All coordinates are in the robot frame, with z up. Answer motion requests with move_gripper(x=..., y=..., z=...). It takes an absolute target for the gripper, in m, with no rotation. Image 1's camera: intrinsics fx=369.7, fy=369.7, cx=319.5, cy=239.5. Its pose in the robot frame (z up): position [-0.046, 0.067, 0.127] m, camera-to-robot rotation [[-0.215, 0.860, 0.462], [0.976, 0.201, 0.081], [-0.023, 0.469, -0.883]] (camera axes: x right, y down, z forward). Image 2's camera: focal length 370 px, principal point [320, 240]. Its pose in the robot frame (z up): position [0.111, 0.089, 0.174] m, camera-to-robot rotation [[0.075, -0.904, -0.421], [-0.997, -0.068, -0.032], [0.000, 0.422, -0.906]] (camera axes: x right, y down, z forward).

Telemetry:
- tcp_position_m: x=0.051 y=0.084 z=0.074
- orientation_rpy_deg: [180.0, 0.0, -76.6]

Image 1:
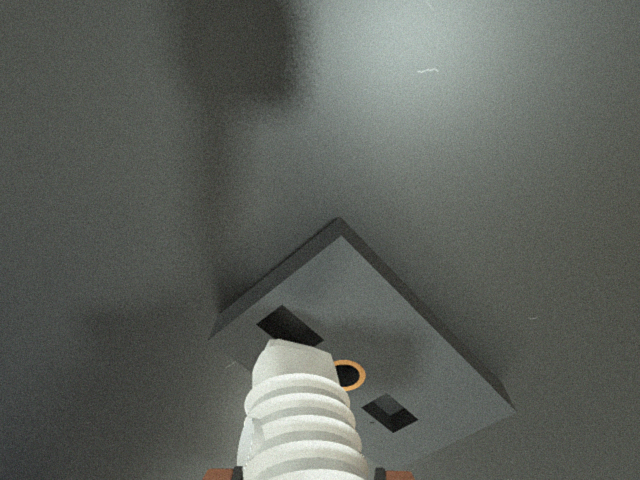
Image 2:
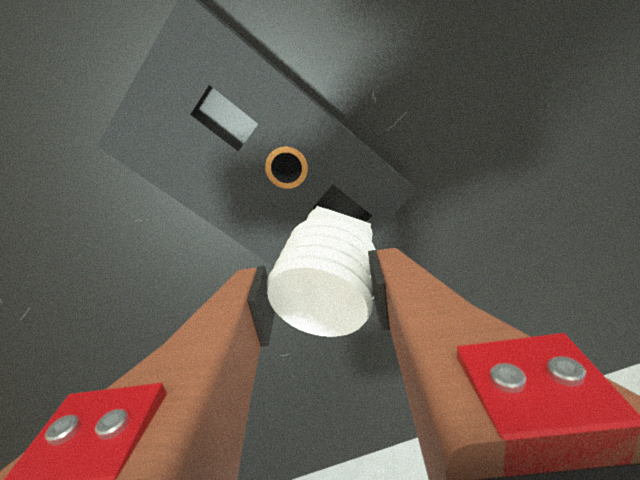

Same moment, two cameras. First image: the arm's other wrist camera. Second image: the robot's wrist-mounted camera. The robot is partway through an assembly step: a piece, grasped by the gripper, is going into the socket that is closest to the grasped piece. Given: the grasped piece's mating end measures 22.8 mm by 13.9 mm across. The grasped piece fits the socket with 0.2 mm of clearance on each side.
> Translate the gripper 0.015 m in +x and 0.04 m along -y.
move_gripper(x=0.066, y=0.044, z=0.074)
